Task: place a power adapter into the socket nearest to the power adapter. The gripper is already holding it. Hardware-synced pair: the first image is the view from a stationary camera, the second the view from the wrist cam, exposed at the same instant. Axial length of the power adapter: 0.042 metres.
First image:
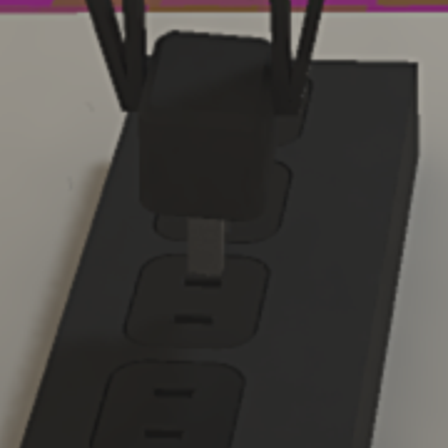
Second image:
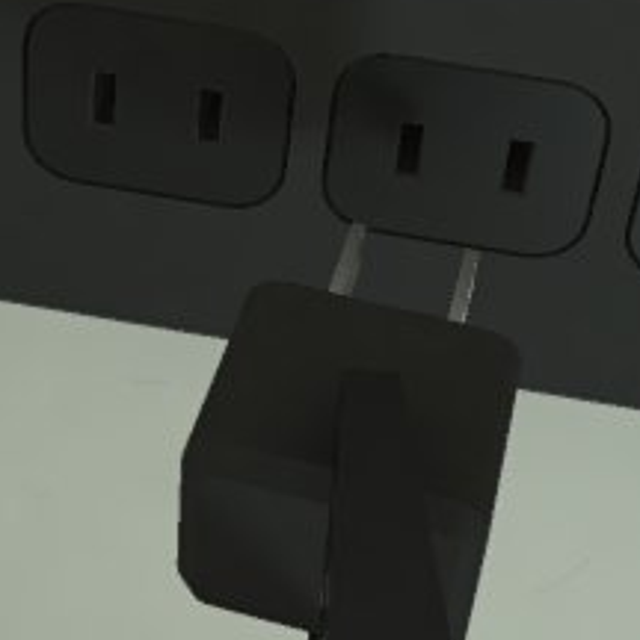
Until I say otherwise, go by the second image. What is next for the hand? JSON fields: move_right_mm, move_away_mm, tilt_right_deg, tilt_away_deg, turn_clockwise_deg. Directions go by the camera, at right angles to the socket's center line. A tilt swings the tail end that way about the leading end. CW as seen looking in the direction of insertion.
{"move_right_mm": 4.3, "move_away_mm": -3.6, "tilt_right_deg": 6, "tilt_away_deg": -4, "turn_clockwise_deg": 1}
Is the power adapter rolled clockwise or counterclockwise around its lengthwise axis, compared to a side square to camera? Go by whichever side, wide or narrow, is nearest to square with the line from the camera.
Counterclockwise
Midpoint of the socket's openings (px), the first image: [197, 300]
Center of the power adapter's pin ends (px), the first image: [209, 251]
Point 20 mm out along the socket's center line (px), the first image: [190, 212]
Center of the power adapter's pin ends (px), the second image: [412, 255]
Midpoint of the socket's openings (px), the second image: [462, 159]
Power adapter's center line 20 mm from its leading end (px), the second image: [373, 389]
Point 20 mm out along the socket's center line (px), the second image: [451, 269]
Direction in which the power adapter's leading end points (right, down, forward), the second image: [0.23, -0.54, 0.81]
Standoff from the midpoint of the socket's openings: 0.0141 m
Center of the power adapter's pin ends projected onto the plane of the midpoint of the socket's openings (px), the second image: [423, 179]
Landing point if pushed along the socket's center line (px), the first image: [213, 313]
